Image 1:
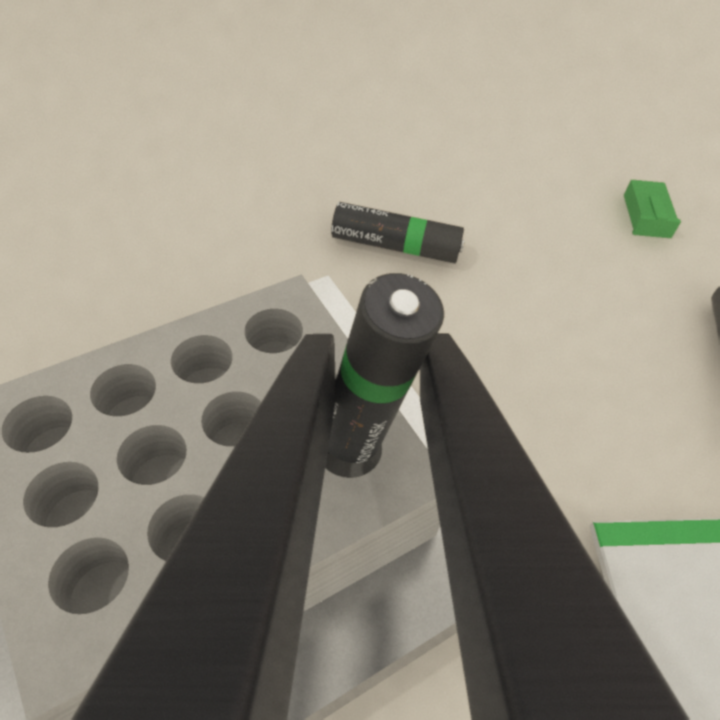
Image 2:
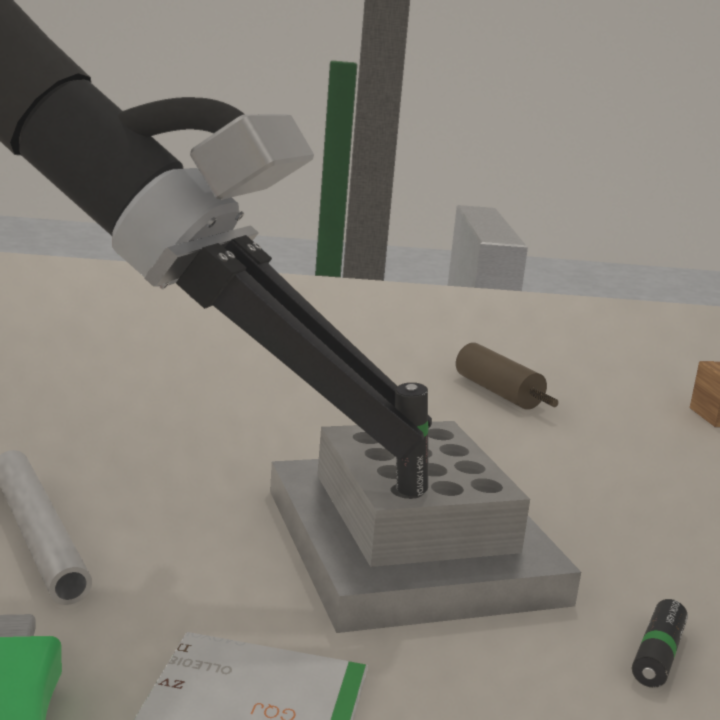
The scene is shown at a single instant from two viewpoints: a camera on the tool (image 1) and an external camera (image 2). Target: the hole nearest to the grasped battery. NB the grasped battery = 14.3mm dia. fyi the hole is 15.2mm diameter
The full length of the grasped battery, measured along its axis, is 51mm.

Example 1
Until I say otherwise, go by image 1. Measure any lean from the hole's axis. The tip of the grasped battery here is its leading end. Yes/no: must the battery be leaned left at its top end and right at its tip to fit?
yes
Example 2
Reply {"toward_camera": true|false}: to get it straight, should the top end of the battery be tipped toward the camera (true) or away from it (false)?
{"toward_camera": false}
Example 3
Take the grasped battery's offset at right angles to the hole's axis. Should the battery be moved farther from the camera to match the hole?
No
